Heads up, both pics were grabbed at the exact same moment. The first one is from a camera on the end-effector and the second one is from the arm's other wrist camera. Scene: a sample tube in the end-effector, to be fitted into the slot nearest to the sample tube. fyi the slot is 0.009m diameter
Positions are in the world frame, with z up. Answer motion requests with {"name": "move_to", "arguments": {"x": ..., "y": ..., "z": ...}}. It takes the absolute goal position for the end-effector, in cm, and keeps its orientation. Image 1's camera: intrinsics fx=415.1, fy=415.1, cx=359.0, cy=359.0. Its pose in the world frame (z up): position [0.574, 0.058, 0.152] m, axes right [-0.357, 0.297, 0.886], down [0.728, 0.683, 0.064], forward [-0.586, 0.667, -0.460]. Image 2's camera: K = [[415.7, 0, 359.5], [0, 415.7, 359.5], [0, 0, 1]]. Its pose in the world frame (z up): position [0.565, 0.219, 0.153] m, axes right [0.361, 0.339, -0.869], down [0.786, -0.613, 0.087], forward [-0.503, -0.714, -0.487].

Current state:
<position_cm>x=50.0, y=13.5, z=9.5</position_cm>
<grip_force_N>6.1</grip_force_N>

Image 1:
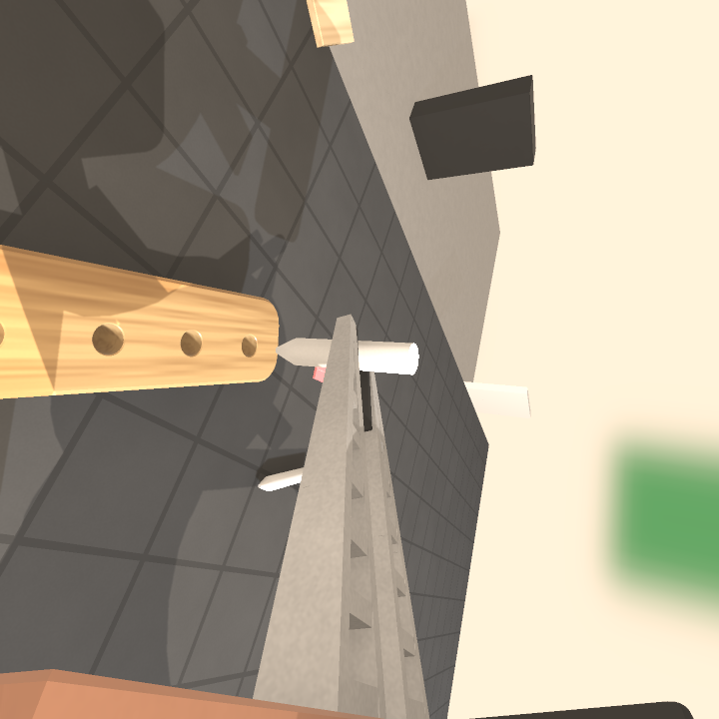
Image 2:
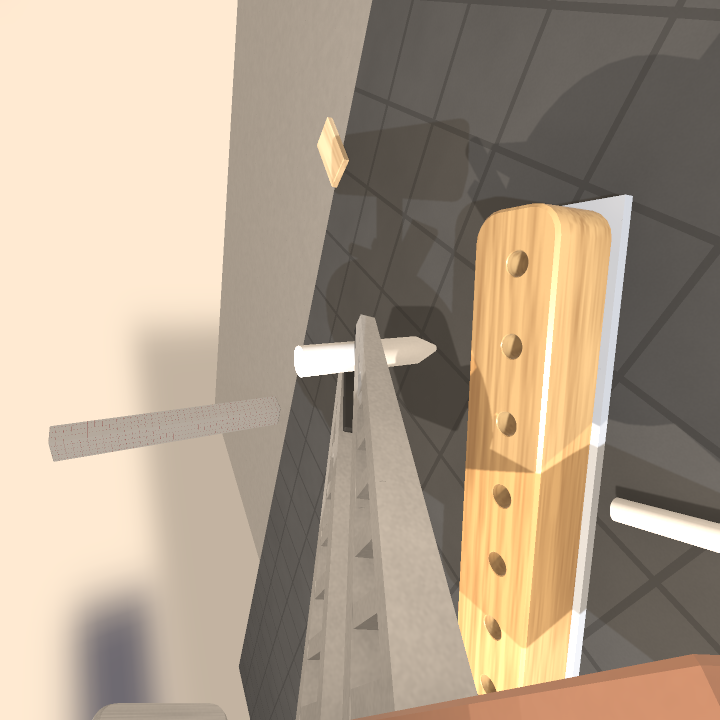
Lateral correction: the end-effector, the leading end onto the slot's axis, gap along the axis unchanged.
{"name": "move_to", "arguments": {"x": 50.1, "y": 13.3, "z": 9.5}}
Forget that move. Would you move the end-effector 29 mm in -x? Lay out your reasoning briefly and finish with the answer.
Now at x=50.0, y=13.5, z=9.5
Move by x=-2.9, y=0.0, z=0.0
x: 50.0 - 2.9 = 47.1
y: 13.5 + 0.0 = 13.5
z: 9.5 + 0.0 = 9.5
Answer: {"name": "move_to", "arguments": {"x": 47.1, "y": 13.5, "z": 9.5}}
